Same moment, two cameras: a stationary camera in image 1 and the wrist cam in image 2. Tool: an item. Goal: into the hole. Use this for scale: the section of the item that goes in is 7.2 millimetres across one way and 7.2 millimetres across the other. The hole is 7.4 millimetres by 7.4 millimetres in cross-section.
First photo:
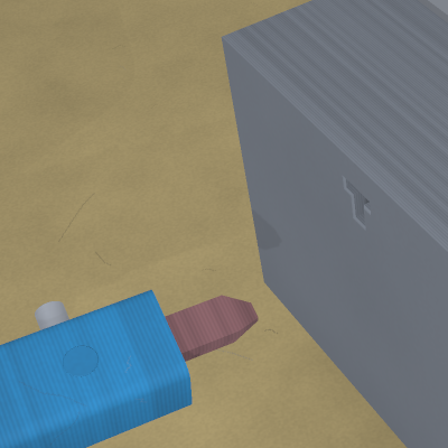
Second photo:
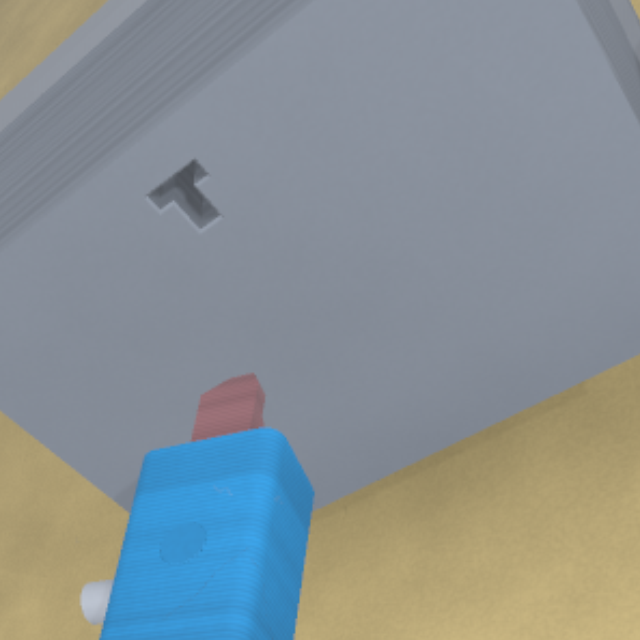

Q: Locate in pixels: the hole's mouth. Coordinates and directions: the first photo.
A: [357, 206]

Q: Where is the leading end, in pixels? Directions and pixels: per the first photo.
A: [254, 314]

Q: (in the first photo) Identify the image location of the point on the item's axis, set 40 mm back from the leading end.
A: [5, 411]

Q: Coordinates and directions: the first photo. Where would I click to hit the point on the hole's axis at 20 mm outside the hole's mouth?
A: [250, 260]

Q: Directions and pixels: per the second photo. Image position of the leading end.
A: [246, 384]

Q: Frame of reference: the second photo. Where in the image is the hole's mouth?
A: [190, 202]

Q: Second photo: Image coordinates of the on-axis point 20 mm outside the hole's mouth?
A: [180, 313]

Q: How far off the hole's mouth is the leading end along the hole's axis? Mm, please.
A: 21 mm

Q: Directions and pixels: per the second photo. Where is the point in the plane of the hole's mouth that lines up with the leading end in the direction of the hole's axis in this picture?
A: [251, 269]

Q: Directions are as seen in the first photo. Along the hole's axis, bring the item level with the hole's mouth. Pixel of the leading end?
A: [363, 258]

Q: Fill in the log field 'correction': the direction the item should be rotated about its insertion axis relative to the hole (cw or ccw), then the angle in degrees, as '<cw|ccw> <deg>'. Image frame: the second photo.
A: ccw 15

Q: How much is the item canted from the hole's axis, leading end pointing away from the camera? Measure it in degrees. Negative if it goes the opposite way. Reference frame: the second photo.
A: -3

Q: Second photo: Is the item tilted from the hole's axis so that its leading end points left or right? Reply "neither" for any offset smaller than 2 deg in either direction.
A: Right

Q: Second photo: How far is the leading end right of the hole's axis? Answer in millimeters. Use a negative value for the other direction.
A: 8

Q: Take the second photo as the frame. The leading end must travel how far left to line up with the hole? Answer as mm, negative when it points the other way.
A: 8

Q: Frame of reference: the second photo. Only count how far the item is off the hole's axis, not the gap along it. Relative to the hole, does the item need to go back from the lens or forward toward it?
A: Forward toward the lens, 9 mm.

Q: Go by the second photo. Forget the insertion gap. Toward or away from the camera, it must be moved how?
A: Toward the camera
